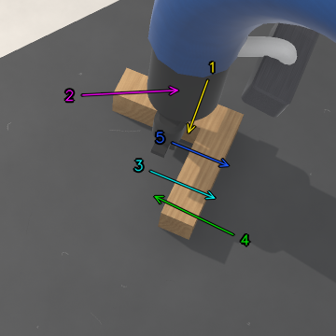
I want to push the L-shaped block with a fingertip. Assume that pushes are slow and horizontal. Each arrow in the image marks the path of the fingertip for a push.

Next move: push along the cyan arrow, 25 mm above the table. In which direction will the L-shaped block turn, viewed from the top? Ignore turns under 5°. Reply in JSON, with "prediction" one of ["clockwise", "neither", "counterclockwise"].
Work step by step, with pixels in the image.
The push goes from (150, 171) to (214, 197).
In the image, it goes mostly right.
The center of mass is at (184, 143). Projected to the push's height, it's at (185, 138).
The push's line passes below the center of mass.
Pushing right, below the center of mass, turns it counterclockwise.
Answer: {"prediction": "counterclockwise"}
